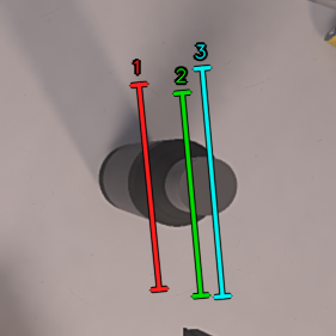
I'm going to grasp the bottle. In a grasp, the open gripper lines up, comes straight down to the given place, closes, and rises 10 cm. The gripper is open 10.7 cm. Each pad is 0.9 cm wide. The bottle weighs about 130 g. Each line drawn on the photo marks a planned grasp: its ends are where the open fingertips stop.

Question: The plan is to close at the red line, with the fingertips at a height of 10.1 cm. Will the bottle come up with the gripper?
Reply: No.
